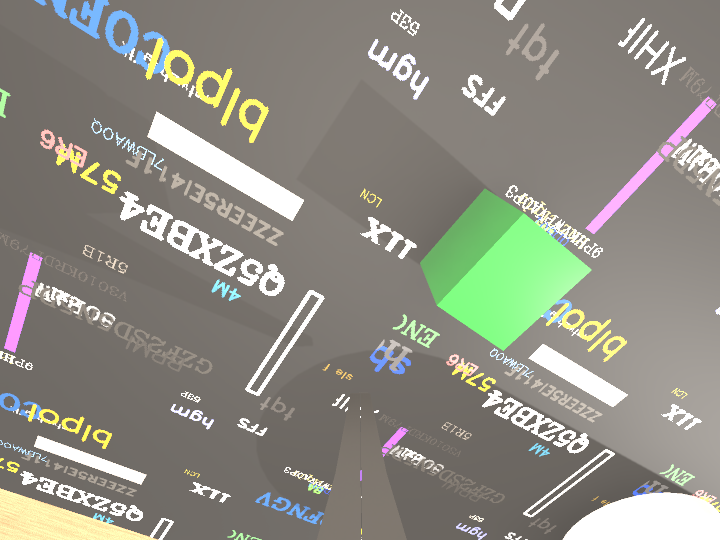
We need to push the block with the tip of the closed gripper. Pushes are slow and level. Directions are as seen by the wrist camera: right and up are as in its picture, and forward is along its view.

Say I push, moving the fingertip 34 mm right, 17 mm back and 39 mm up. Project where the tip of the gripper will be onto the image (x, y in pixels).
[463, 296]

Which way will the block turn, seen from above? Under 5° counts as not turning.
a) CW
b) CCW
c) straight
c

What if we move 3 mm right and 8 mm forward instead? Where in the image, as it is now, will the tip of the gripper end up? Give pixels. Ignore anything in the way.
[368, 388]

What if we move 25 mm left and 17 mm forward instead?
[299, 381]

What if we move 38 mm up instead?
[361, 295]

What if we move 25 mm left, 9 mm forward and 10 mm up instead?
[298, 363]

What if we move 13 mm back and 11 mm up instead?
[360, 378]
